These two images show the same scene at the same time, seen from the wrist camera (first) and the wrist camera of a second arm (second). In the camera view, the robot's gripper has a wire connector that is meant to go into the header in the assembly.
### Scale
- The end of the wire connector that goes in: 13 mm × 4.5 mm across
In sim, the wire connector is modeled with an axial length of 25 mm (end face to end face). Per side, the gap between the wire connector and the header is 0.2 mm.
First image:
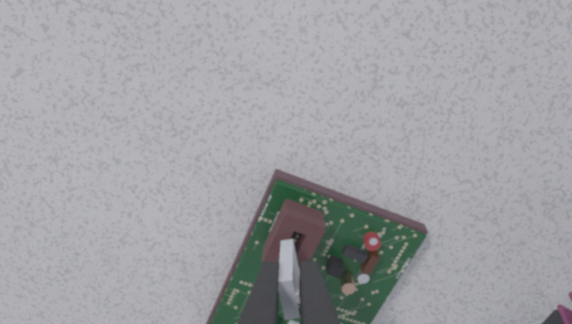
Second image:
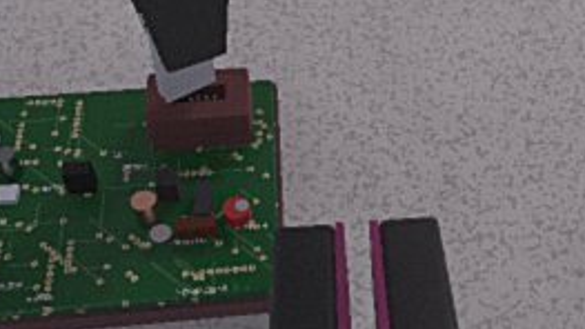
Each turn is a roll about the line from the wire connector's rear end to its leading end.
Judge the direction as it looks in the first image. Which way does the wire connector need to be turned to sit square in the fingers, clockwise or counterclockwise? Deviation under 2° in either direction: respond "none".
Clockwise
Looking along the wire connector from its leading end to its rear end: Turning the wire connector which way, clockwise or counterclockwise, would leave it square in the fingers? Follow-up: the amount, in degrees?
Counterclockwise, 10°
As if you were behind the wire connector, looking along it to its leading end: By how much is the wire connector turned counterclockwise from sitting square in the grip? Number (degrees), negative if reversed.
+10
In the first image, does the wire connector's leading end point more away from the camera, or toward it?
Away
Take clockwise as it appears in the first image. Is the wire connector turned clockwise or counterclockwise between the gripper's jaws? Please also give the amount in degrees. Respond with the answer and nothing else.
Counterclockwise, 10°
